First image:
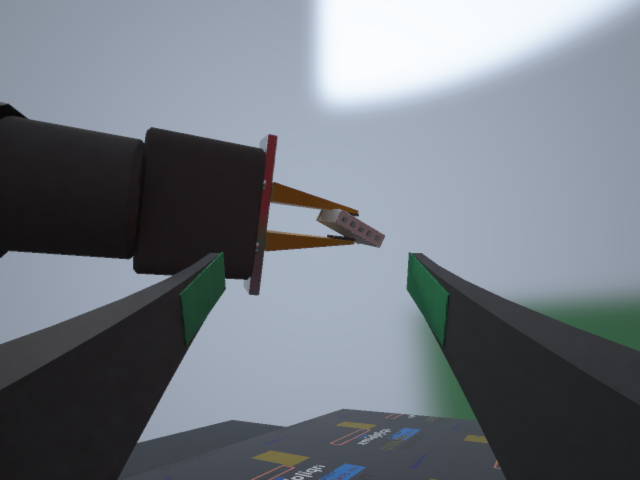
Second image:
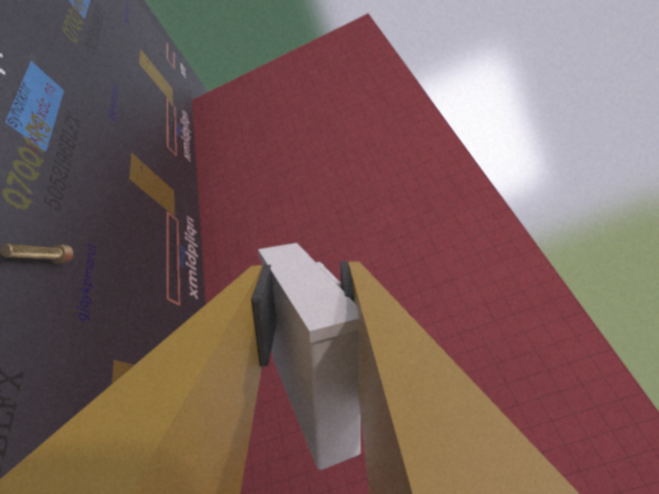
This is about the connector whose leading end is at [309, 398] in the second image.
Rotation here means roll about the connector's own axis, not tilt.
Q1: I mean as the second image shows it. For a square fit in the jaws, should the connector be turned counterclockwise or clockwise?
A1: Clockwise

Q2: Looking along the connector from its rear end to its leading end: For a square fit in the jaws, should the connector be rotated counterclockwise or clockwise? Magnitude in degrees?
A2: Clockwise, 21°
